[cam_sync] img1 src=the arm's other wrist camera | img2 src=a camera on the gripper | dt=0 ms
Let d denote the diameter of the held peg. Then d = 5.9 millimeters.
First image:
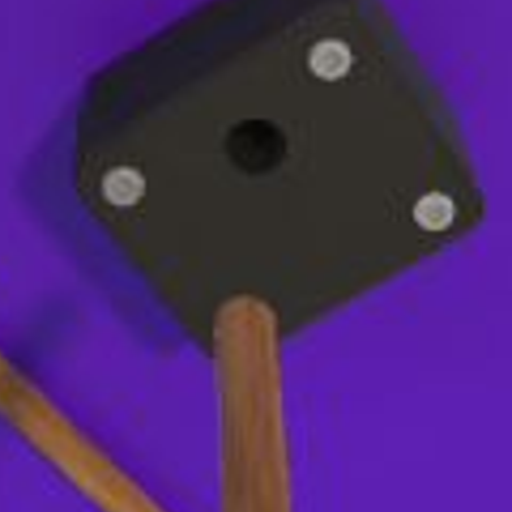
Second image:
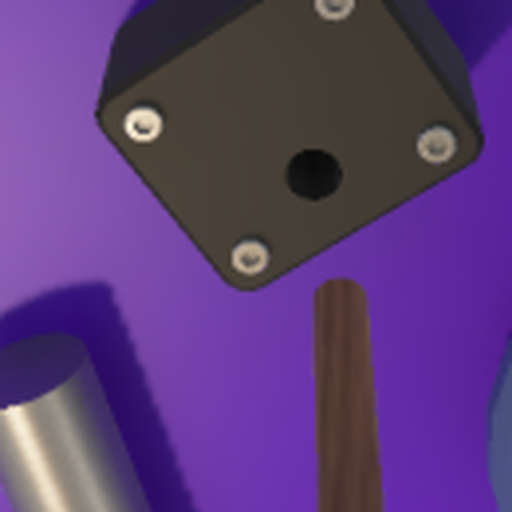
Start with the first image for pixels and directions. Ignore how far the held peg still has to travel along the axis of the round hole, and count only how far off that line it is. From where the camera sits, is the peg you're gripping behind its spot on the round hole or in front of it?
Behind
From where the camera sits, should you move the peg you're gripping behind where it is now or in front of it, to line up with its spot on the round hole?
In front
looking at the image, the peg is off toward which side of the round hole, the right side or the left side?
the left side
